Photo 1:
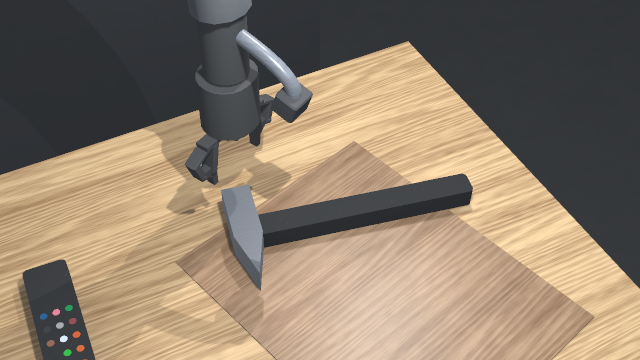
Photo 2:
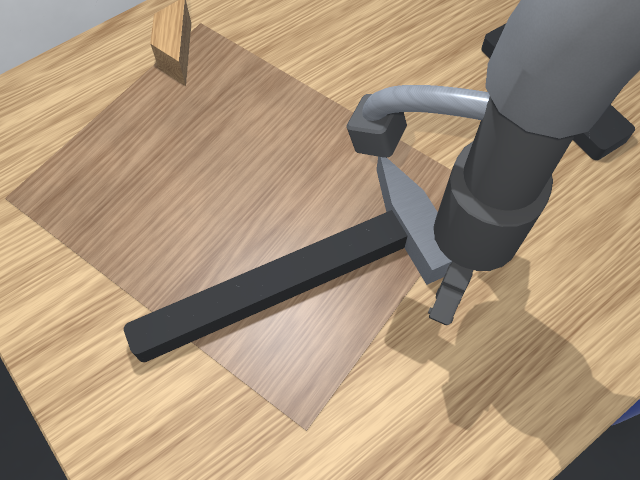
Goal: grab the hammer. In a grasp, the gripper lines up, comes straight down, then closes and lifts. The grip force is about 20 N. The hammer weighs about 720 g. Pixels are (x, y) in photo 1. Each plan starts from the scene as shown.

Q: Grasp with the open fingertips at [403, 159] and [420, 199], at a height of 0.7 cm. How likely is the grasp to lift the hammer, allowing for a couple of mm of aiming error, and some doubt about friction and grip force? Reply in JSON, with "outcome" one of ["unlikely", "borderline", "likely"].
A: {"outcome": "unlikely"}

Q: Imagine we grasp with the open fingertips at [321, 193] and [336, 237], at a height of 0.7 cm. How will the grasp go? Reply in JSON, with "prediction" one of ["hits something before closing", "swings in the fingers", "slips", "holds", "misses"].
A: {"prediction": "swings in the fingers"}
